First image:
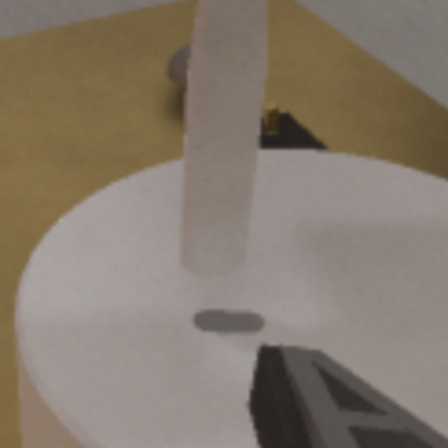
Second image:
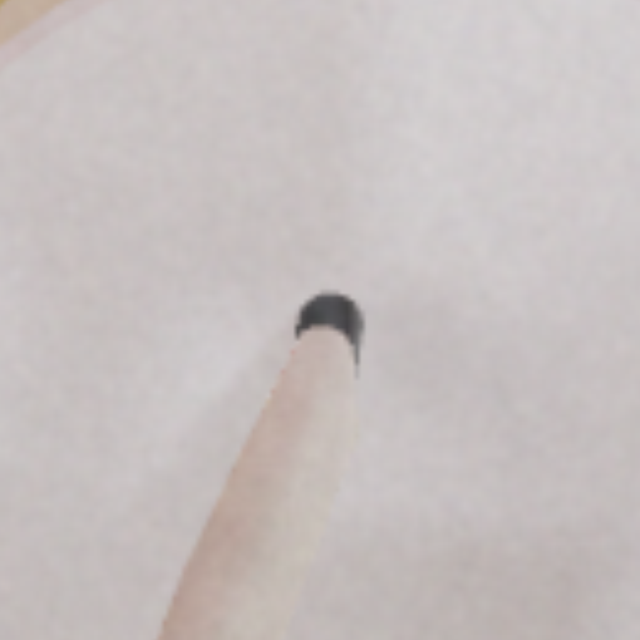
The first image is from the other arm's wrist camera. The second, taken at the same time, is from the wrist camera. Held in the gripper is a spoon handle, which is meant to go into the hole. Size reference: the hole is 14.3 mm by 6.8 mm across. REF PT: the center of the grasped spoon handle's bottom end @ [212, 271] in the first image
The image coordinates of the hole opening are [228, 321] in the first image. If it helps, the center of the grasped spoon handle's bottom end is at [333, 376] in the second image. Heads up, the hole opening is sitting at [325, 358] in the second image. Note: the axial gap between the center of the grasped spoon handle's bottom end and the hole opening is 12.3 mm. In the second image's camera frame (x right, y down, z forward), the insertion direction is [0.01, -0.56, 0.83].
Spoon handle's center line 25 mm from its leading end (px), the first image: [219, 177]
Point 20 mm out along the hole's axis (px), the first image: [235, 241]
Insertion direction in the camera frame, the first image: [0.04, 0.82, 0.57]
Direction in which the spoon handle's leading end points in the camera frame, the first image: [0.06, 0.72, 0.69]
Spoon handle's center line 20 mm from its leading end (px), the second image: [294, 466]
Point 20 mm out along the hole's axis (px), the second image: [321, 447]
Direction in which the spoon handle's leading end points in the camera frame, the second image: [0.16, -0.53, 0.83]
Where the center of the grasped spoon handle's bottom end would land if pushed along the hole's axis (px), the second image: [335, 324]
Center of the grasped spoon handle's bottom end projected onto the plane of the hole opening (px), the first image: [209, 319]
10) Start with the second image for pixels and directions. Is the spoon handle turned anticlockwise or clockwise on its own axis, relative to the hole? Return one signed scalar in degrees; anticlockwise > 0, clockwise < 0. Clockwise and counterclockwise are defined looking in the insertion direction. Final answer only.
13
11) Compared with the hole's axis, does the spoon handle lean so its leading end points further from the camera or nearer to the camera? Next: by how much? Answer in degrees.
Further, 1°
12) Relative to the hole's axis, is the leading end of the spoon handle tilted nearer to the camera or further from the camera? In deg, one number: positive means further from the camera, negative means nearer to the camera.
1
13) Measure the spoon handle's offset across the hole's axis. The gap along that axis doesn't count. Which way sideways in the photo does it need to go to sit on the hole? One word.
left
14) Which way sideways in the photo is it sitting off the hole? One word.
right
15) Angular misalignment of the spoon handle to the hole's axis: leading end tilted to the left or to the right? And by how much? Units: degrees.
Right, 9°
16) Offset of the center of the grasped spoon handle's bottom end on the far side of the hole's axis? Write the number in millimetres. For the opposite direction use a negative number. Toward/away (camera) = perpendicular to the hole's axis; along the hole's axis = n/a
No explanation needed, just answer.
-3.8
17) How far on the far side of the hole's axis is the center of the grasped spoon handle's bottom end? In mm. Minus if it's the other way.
-3.8
